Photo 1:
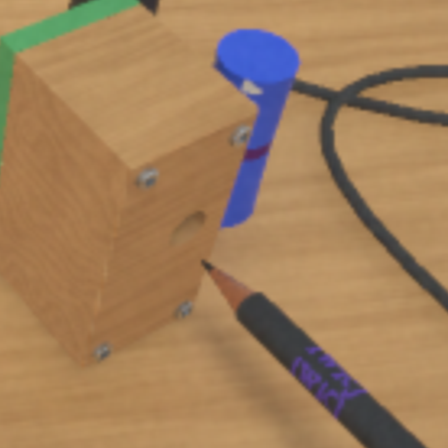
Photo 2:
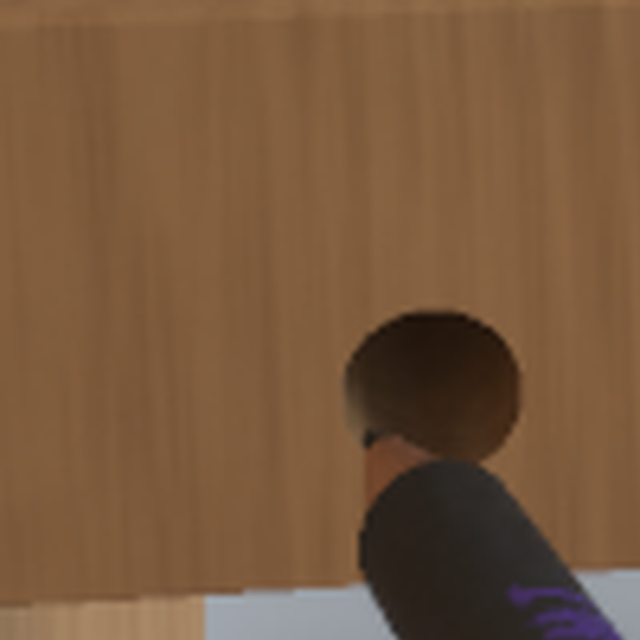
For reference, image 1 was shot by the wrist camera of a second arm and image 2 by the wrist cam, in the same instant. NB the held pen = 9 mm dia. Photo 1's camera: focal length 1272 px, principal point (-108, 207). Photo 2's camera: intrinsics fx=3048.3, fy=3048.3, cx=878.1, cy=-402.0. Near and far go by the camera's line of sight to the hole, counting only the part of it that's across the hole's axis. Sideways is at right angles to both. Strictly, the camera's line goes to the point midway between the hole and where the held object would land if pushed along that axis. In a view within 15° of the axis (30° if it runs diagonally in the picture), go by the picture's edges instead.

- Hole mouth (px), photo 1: (187, 228)
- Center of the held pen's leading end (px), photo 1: (202, 260)
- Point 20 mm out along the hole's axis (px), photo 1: (241, 282)
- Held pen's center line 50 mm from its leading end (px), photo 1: (333, 387)
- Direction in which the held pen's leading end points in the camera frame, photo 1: [-0.39, -0.52, 0.76]
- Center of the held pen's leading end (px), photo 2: (370, 436)
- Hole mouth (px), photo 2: (432, 394)
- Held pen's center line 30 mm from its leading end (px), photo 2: (480, 602)
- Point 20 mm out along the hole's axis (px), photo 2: (428, 544)
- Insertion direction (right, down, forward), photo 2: [-0.13, -0.17, 0.98]
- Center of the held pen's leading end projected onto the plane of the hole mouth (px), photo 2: (374, 380)
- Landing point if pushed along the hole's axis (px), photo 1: (181, 239)
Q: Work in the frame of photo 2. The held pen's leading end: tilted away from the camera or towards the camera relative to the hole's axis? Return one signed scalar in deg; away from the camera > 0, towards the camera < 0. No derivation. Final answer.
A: 9
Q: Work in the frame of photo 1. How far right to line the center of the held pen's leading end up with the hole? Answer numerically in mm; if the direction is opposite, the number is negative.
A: 3
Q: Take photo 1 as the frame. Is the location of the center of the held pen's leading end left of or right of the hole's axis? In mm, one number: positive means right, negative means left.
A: -3
